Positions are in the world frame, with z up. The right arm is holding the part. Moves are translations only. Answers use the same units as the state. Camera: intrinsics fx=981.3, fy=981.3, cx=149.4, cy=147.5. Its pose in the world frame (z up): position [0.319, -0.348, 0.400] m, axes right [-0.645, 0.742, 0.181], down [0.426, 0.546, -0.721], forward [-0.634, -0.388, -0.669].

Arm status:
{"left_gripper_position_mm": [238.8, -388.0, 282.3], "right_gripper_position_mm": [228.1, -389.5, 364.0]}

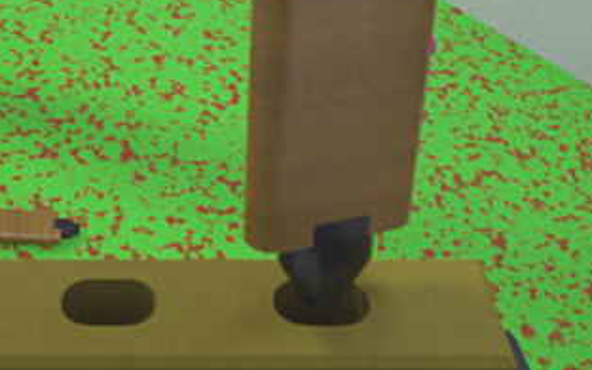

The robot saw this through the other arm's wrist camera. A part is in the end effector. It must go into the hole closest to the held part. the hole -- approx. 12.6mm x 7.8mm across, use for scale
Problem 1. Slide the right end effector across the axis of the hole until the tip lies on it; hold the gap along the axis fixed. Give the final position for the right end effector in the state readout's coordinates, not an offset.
[228.1, -389.4, 364.0]
